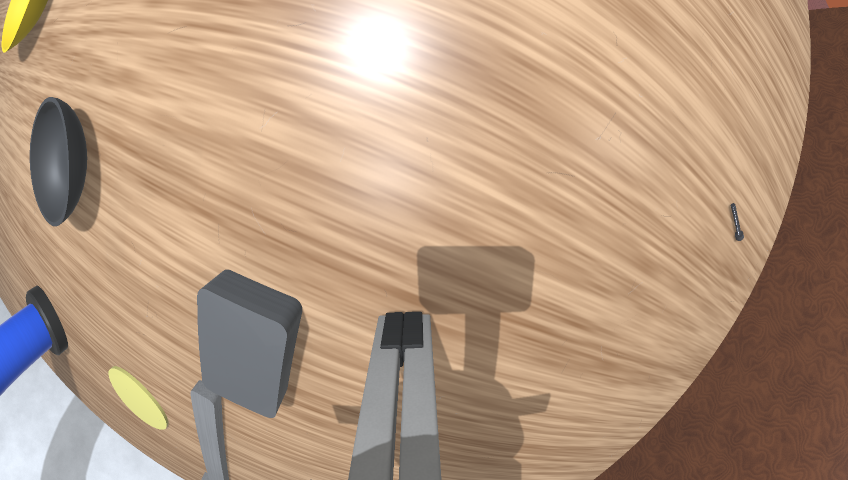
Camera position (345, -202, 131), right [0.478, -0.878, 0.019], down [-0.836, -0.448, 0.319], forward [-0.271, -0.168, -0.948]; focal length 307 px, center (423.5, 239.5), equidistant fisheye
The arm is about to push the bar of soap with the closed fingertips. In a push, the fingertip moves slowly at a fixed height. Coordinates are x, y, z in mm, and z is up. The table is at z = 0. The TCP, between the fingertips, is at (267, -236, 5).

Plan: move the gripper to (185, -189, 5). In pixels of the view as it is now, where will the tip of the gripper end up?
(278, 382)

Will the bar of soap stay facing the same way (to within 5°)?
No

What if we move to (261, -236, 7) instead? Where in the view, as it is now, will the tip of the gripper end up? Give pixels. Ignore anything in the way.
(399, 332)

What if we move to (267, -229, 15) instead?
(390, 328)

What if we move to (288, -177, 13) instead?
(302, 236)
